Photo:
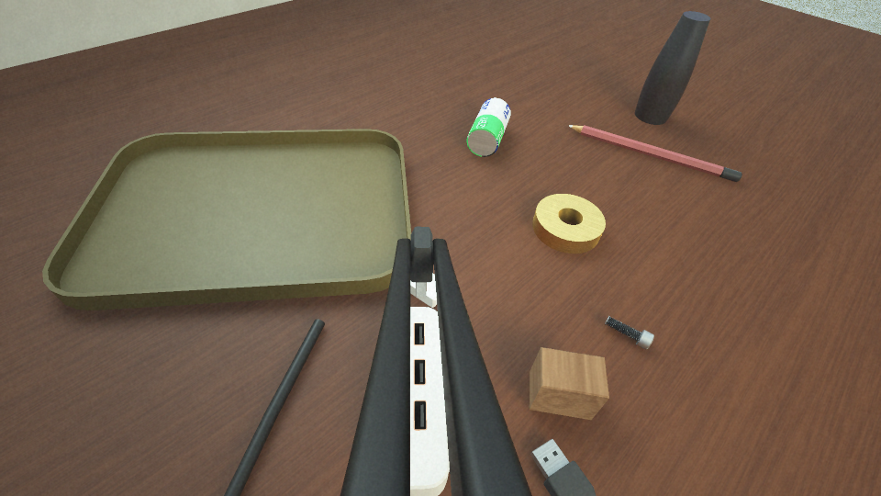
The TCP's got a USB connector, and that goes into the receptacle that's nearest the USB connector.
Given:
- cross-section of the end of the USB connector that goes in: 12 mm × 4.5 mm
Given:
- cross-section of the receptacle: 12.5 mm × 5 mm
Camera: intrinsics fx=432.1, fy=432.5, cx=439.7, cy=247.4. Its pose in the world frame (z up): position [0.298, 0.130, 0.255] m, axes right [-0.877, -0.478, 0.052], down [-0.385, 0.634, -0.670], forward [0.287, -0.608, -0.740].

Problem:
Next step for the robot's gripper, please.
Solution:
It's lined up and straight, so push it straight in.
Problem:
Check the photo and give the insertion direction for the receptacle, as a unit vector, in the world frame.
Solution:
[0.00, 0.00, -1.00]
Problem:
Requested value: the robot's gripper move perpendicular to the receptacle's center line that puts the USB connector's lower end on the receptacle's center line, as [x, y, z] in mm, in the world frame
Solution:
[0.0, 0.1, 0.0]
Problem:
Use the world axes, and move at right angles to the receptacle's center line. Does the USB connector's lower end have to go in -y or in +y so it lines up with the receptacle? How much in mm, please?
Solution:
0 mm
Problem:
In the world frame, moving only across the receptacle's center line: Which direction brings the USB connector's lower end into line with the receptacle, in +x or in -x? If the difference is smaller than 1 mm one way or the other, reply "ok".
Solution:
ok
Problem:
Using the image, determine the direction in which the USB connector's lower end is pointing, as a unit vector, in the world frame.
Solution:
[0.00, 0.00, -1.00]
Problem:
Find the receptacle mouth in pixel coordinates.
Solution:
(419, 333)
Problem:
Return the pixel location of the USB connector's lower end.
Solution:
(420, 285)
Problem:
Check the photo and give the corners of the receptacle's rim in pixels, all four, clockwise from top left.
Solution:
(414, 323), (423, 323), (424, 344), (414, 345)
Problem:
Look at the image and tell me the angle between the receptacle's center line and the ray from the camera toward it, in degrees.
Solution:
31
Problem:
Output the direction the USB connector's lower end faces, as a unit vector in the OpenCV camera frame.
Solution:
[-0.05, 0.67, 0.74]
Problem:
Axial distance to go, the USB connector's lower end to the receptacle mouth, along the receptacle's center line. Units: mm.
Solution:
40 mm
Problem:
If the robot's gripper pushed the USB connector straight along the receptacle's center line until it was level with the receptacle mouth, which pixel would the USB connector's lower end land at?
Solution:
(419, 333)
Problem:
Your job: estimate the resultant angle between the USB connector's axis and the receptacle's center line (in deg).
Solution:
0
